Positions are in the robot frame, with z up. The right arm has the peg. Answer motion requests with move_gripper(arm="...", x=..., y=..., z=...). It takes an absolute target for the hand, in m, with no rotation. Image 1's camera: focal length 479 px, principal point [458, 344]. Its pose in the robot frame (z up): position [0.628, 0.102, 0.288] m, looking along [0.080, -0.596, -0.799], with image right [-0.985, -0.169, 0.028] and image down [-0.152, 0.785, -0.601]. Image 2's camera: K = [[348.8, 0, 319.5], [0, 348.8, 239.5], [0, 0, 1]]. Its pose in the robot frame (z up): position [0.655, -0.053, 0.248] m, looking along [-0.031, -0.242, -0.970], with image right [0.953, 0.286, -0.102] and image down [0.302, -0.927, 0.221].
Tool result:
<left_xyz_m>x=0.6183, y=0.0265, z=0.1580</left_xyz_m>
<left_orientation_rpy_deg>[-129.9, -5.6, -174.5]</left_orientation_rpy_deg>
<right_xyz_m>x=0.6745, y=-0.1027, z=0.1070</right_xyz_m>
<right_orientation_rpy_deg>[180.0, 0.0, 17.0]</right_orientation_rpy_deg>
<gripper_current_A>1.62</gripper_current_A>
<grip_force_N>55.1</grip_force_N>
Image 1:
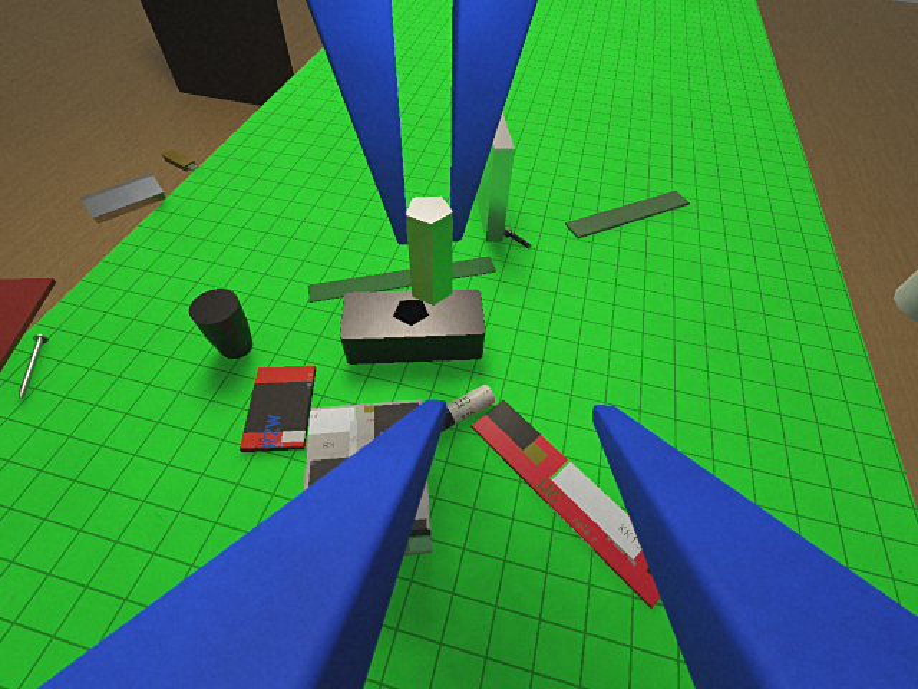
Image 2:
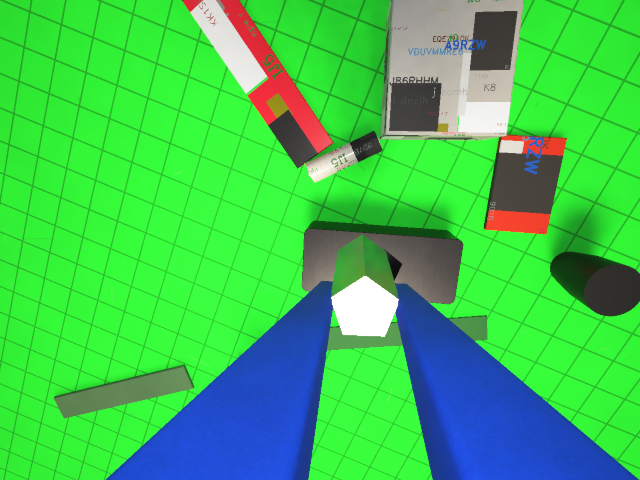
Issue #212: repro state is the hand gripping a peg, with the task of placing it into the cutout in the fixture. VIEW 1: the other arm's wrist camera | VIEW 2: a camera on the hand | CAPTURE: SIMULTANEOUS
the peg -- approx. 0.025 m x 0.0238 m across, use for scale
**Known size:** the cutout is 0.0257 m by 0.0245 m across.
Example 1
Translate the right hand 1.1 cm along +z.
move_gripper(arm="right", x=0.6745, y=-0.1027, z=0.1180)

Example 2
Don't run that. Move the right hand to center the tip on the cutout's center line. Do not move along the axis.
move_gripper(arm="right", x=0.6927, y=-0.1154, z=0.1070)
